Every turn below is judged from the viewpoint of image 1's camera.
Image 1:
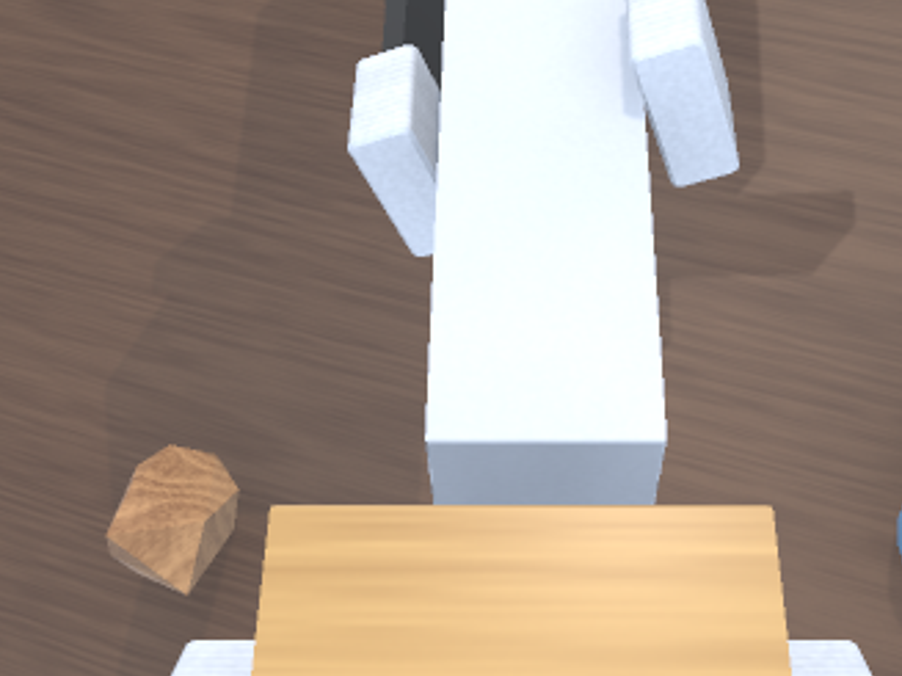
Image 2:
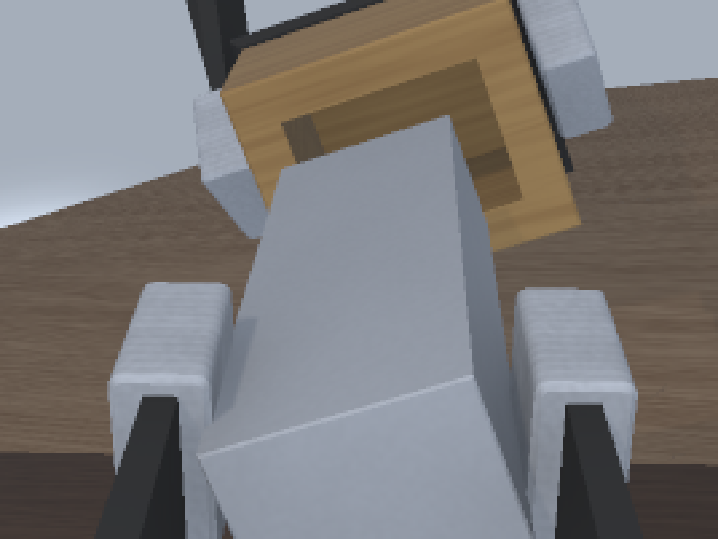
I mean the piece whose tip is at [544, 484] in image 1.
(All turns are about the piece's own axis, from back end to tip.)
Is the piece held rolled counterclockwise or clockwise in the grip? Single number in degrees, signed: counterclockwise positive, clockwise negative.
-20

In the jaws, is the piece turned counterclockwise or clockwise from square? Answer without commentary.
clockwise

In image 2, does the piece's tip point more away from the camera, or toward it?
away
